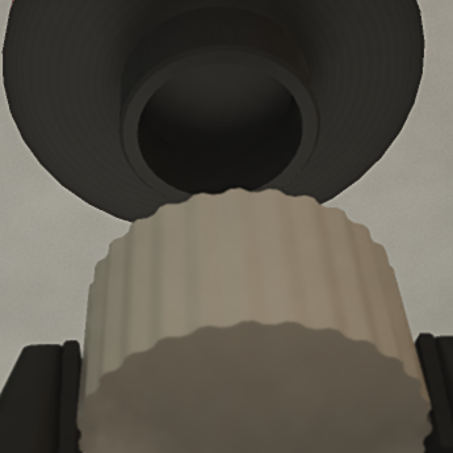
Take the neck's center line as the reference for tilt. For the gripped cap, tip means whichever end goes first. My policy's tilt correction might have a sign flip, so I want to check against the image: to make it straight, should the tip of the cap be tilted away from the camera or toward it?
The tip should be tilted away from the camera.
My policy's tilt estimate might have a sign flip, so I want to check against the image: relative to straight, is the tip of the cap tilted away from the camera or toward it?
The tip is tilted toward the camera.
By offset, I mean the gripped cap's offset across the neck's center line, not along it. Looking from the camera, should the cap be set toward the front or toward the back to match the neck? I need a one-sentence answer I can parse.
It should be set toward the back.
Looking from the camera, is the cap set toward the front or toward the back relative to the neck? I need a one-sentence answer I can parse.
It is set toward the front.
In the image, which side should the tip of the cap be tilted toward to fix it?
Left
